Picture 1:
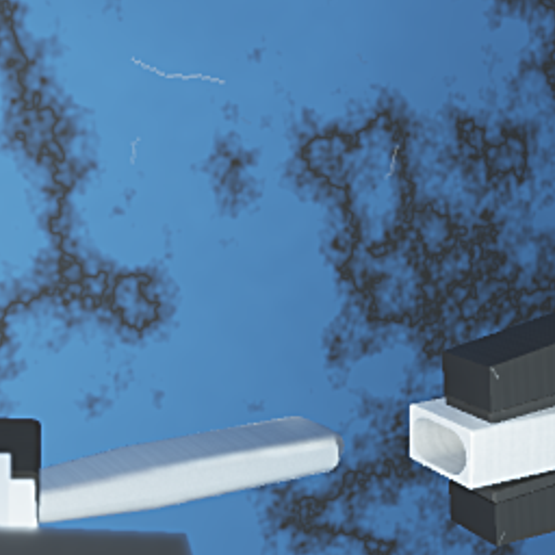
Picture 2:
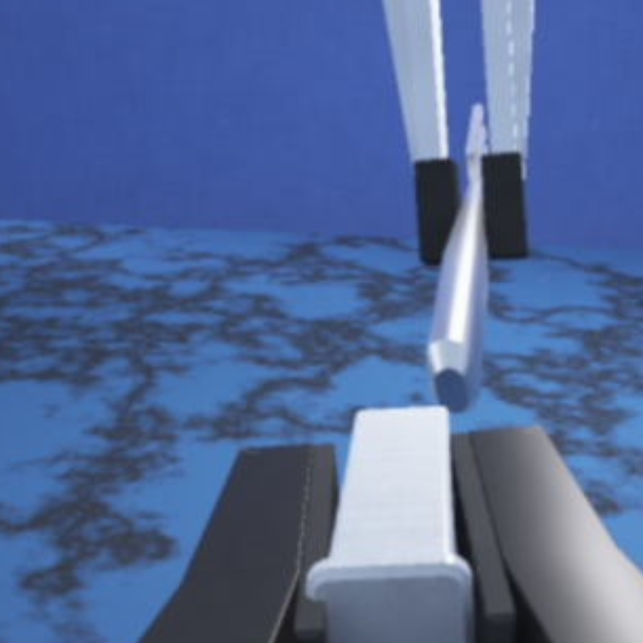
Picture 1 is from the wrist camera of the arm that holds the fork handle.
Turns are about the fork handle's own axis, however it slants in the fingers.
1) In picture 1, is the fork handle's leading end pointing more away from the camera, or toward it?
away
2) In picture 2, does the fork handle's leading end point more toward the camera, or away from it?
toward
